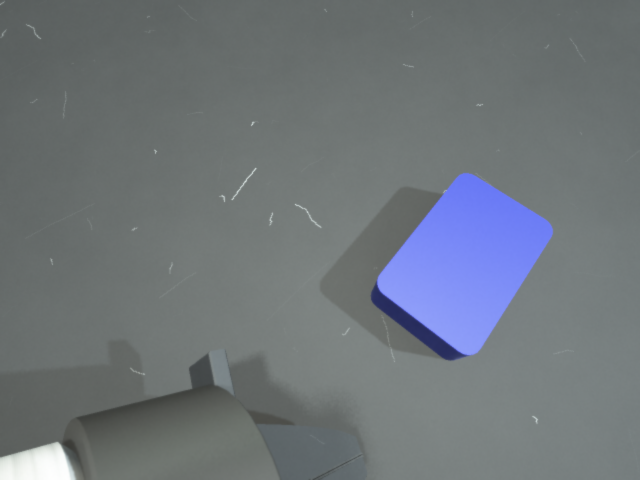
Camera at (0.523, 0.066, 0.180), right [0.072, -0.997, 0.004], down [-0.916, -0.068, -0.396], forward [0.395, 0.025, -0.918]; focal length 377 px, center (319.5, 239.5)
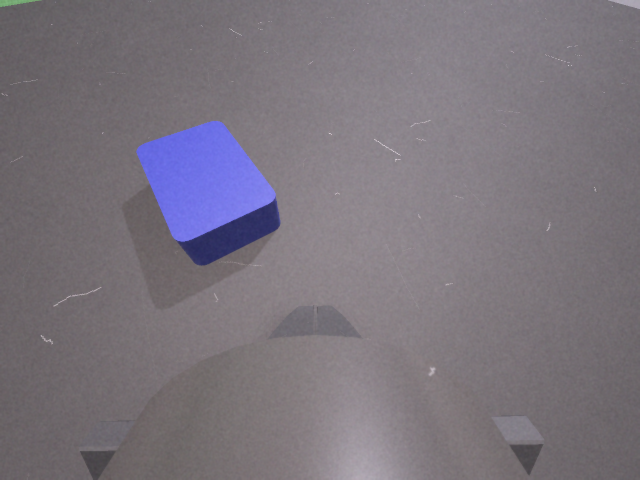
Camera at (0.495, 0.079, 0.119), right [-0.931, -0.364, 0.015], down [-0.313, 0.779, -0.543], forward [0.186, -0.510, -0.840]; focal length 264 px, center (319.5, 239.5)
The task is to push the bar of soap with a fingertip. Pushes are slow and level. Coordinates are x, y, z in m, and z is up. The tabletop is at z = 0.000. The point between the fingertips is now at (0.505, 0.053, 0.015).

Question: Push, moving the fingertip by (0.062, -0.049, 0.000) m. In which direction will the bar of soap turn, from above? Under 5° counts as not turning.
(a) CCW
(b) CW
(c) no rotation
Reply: a
